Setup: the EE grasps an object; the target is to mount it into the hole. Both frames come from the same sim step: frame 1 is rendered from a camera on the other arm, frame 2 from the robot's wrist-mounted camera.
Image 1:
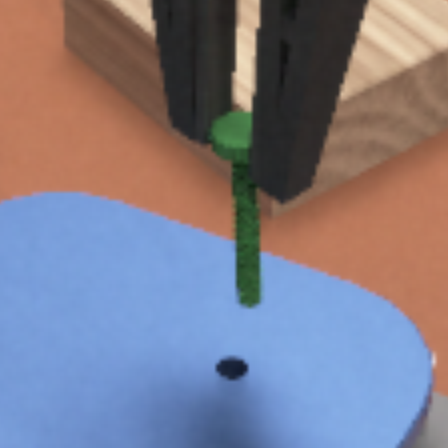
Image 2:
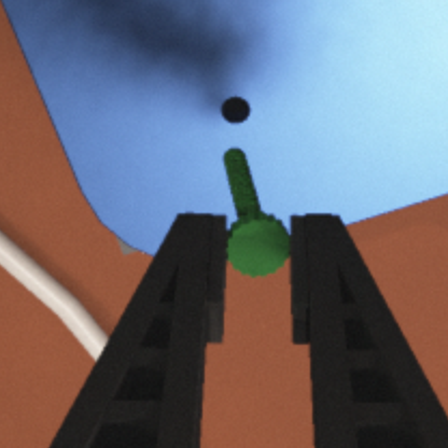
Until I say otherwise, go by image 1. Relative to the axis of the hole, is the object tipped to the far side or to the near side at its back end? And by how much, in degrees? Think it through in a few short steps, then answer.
If it were straight, the object would be seen about 46° from end-on
It's seen about 51° from end-on
Its back end leans 51 - 46 = 5° to the far side, so its tip points to the near side
Answer: Far side, 5°
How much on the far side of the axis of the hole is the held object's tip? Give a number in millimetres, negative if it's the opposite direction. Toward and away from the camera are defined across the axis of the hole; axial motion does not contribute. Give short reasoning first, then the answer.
Image 1: tip at (249, 300), hole at (232, 368)
Image 2: tip at (234, 157), hole at (235, 110)
Let g be the gap along the axis, d the offset away from image 1's camera, and s the offset to the right in image 1
s ≈ 1.9 mm
In image 1 it looks 8.0 mm out along the axis: 0.7 g + 0.71 d = 8.0
In image 2 it looks -0.4 mm across the axis (right is positive): 0.67 d - 0.74 s = -0.4
Solving: g = 9.9 mm, d = 1.5 mm
Answer: 1.5
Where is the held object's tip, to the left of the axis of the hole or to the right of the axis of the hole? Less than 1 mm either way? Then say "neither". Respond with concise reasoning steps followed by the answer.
Tip at (249, 300), hole at (232, 368)
Gap along the axis ≈ 9.9 mm
Pushed straight in, it lands at (247, 360)
Its miss has a component of 15.6 px right
Scale that way ≈ 8.34 px/mm
Offset = 15.6 / 8.34 = 1.9 mm
Answer: Right
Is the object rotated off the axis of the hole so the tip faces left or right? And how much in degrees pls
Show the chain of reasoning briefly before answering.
Tip at (249, 300)
20 mm back along its center line: (244, 159)
If it were straight, that would be at (253, 168)
The difference has a component of 10.1 px left
At about 9.04 px/mm, that's 10.1 / 9.04 = 1.1 mm
Its back end leans asin(1.1 / 20) = 3° that way, so its tip points right
Answer: Right, 3°
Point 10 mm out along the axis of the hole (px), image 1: (233, 307)
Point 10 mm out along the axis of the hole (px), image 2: (237, 140)
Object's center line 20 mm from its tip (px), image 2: (254, 231)
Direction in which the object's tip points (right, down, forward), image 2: [-0.11, -0.41, 0.90]
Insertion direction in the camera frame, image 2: [-0.01, -0.40, 0.92]
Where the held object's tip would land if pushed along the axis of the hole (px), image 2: (233, 127)
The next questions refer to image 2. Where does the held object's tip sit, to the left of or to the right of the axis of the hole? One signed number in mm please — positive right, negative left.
-0.4
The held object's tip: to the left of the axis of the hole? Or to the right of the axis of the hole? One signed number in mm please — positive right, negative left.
-0.4
